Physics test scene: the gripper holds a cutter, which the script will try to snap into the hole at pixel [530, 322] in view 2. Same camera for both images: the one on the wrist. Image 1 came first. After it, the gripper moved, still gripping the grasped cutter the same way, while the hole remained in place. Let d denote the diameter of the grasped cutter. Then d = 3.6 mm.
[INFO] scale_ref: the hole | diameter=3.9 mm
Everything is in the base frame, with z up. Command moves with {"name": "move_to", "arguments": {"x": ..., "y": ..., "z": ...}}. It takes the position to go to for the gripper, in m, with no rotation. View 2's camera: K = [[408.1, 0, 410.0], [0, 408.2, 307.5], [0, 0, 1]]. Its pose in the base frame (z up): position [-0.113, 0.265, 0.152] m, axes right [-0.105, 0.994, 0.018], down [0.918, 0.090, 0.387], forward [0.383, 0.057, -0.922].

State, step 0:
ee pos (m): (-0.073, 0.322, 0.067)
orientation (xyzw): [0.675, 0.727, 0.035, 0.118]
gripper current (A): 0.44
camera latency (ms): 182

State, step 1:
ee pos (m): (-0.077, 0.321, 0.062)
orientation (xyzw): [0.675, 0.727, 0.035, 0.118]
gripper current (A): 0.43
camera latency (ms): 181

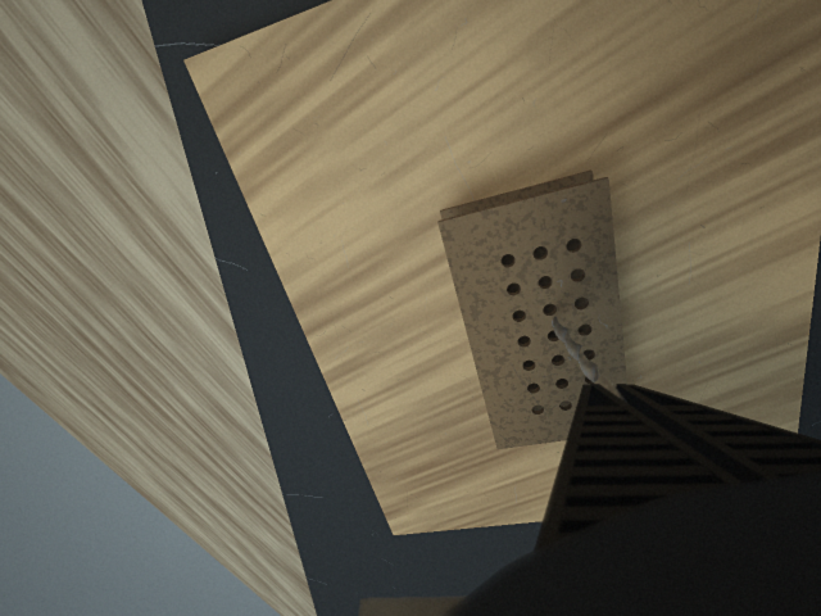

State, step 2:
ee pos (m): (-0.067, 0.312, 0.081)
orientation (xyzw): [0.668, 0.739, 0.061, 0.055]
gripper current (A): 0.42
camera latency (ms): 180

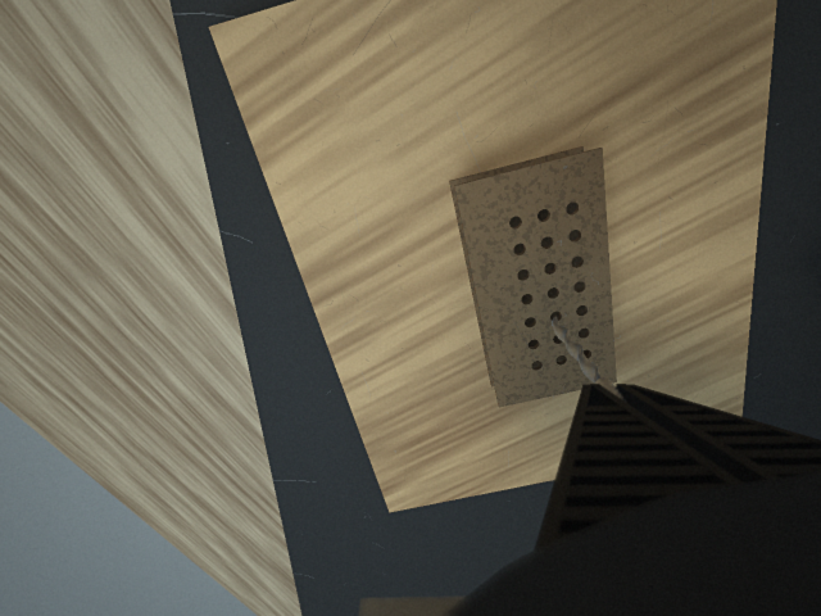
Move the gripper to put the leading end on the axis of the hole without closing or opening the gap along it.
{"name": "move_to", "arguments": {"x": -0.057, "y": 0.314, "z": 0.081}}
